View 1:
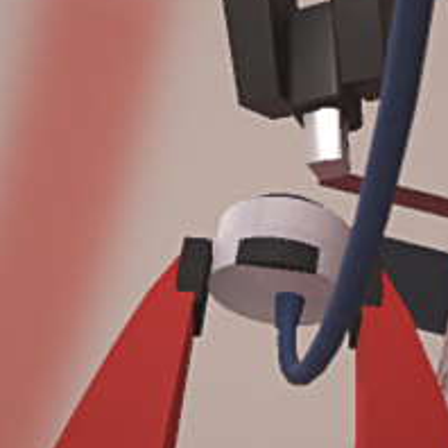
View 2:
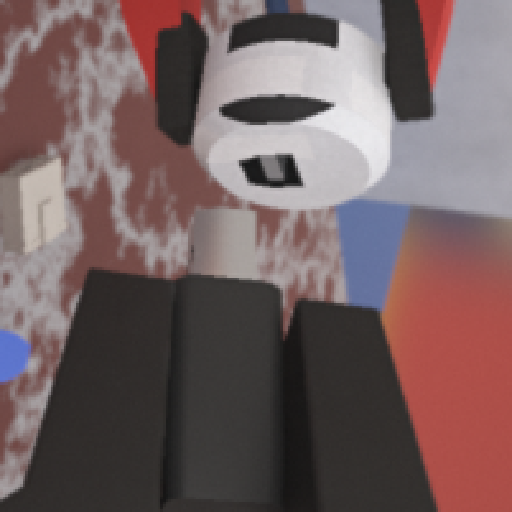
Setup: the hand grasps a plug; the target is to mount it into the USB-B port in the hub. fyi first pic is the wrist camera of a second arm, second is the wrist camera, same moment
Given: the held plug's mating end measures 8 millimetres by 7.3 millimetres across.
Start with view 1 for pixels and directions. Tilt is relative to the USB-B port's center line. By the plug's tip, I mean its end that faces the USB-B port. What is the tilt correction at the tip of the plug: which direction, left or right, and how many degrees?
Left, 8.2°
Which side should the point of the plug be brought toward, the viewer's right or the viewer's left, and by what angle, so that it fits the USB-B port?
The viewer's left, 8.2°
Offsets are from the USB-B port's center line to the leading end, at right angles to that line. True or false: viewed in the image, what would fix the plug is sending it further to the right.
False
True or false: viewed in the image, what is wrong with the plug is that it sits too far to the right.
True
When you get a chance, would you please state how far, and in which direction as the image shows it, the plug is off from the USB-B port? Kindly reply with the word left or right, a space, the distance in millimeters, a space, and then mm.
right 4 mm
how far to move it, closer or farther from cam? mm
farther, 5 mm
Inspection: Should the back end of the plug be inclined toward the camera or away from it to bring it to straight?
The back end should be inclined 6.4° away from the camera.
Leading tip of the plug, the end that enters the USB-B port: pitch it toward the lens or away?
Toward the lens
